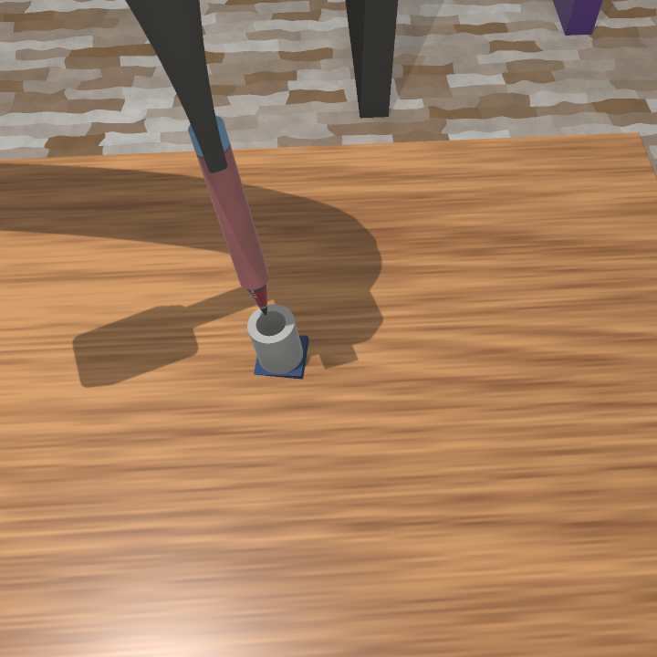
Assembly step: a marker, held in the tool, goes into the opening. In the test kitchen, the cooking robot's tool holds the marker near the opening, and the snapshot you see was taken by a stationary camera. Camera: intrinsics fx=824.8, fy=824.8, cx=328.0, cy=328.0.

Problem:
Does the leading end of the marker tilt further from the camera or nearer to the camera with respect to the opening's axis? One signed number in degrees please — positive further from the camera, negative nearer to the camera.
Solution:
-7
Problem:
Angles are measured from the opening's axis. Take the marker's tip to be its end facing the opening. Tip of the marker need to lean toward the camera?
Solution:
No
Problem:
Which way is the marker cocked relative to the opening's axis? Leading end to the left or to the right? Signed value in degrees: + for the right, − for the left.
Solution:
0
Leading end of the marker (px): [265, 314]
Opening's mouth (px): [270, 323]
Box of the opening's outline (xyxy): [255, 311, 285, 335]
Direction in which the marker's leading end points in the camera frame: [0.15, 0.65, 0.74]
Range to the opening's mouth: 50.9 cm
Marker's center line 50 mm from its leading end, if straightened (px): [249, 261]
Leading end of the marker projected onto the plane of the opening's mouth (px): [268, 324]
